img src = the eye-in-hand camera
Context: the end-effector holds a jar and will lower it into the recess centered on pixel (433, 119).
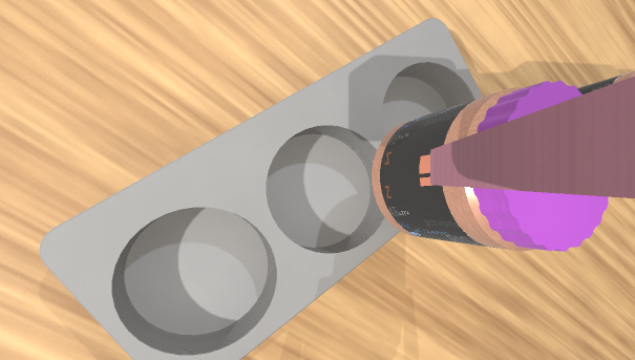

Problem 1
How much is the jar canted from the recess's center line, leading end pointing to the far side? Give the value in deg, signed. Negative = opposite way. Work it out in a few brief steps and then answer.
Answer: Leading end at [421, 178]
10 mm back along its center line: [434, 177]
If it were straight, that would be at [432, 177]
The difference has a component of 1.4 px to the far side
At about 1.96 px/mm, that's 1.4 / 1.96 = 0.7 mm
Its tail end leans asin(0.7 / 10) = 4° that way, so its leading end points to the near side
So: -4
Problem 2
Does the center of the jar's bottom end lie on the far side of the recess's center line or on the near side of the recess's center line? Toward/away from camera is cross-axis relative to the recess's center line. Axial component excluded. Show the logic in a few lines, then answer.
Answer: Leading end at [421, 178], recess at [433, 119]
Gap along the axis ≈ 25.0 mm
Pushed straight in, it lands at [397, 181]
Its miss has a component of 49.4 px to the near side
Scale that way ≈ 1.65 px/mm
Offset = 49.4 / 1.65 = 29.9 mm
So: near side
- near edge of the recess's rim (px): [384, 129]
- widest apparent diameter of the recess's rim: 115 px
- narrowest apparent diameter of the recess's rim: 95 px
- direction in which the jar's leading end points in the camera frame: [-0.51, 0.00, 0.86]
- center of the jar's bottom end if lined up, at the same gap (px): [460, 109]
